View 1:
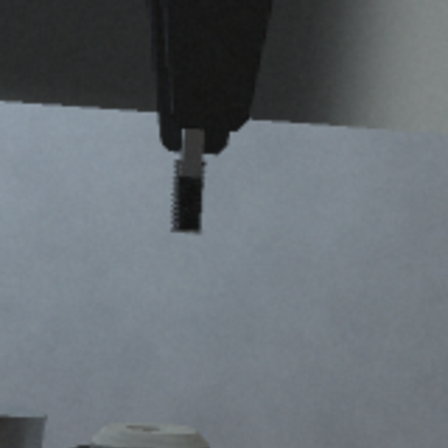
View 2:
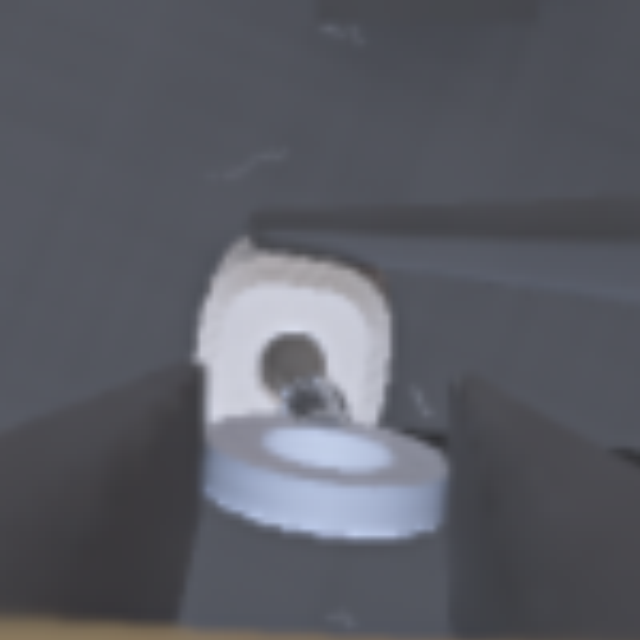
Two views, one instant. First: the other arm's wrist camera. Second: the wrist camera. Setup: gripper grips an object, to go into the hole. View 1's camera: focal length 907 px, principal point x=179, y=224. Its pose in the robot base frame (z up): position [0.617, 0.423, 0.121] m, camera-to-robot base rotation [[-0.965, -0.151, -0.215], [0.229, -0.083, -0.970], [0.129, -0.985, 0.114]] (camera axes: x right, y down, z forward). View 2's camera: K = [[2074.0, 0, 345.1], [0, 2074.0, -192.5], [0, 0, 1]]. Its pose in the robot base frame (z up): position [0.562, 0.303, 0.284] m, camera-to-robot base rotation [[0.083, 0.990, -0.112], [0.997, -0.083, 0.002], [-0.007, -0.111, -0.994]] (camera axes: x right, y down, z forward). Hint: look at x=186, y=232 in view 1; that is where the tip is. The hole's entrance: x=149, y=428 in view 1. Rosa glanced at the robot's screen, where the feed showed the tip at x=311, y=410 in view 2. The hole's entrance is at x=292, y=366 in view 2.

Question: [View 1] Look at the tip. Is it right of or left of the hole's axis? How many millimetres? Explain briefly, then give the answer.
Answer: Tip at x=186, y=232, hole at x=149, y=428
Gap along the axis ≈ 27.8 mm
Pushed straight in, it lands at x=176, y=431
Its miss has a component of 27.4 px right
Scale that way ≈ 7.12 px/mm
Offset = 27.4 / 7.12 = 3.8 mm
Final answer: right, 3.8 mm
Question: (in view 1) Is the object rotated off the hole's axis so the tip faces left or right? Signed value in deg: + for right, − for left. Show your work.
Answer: Tip at x=186, y=232
10 mm back along its center line: x=190, y=163
If it were straight, that would be at x=189, y=163
The difference has a component of 0.9 px right
At about 6.96 px/mm, that's 0.9 / 6.96 = 0.1 mm
Its tail end leans asin(0.1 / 10) = 1° that way, so its tip points left
Final answer: -1
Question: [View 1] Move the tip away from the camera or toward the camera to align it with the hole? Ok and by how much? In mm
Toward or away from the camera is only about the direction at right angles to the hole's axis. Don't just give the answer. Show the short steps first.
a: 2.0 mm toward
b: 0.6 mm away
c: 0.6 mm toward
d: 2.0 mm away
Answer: View 1: tip at x=186, y=232, hole at x=149, y=428
View 2: tip at x=311, y=410, hole at x=292, y=366
Let g be the gap along the axis, d the offset away from view 1's camera, and s the offset to the right in view 1
s ≈ 3.8 mm
In view 1 it looks 27.4 mm out along the axis: 0.99 g + 0.11 d = 27.4
In view 2 it looks 1.8 mm across the axis (right is positive): -1.0 d - 0.04 s = 1.8
Solving: g = 27.9 mm, d = -2.0 mm
Final answer: d
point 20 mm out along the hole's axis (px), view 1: x=156, y=286
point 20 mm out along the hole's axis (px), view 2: x=281, y=430
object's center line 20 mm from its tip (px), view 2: x=328, y=494
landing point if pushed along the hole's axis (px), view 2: x=322, y=324
